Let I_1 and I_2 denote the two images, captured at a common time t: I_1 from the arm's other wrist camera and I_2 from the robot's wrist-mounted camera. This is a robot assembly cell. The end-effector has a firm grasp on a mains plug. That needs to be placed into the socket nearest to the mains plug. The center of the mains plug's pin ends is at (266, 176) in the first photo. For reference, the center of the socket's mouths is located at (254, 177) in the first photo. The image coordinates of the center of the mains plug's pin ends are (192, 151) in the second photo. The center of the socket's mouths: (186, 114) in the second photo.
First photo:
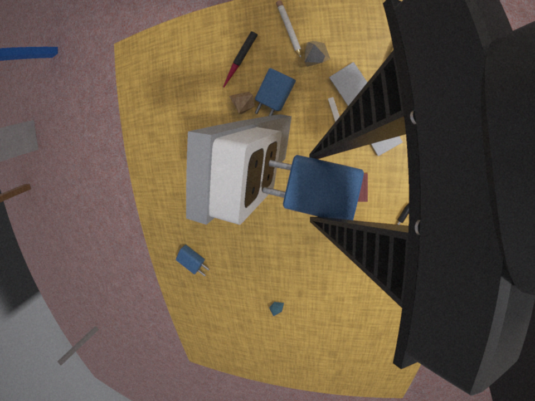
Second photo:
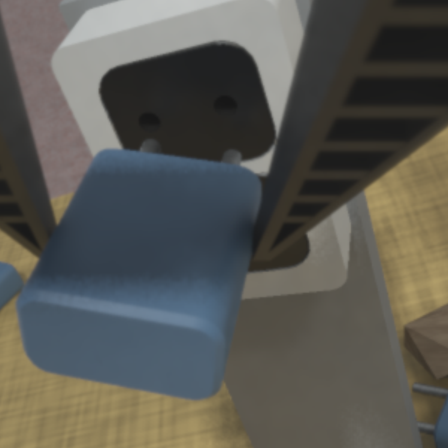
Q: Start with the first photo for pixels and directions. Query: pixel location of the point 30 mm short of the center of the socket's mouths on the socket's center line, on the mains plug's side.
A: (297, 187)
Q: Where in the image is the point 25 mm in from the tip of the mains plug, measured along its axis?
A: (301, 184)
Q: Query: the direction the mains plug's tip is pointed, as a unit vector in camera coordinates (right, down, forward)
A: [-0.94, -0.23, 0.23]
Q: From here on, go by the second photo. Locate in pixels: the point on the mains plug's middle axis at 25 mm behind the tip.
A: (167, 216)
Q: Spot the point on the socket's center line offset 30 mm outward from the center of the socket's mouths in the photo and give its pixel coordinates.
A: (156, 188)
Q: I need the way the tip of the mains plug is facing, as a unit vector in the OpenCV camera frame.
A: [0.24, -0.66, 0.71]
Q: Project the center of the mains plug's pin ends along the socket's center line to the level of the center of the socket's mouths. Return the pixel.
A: (197, 137)
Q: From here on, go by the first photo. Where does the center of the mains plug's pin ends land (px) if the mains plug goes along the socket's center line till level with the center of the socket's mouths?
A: (258, 174)
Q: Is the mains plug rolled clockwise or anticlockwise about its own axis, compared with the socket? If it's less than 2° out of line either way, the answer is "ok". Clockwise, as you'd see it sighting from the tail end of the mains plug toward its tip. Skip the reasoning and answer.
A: clockwise
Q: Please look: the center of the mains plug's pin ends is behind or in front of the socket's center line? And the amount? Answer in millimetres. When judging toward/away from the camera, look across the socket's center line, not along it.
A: 5.8 mm behind
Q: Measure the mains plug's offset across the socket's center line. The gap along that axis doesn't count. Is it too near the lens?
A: No
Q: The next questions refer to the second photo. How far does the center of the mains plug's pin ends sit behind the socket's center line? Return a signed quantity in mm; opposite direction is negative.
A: 4.7
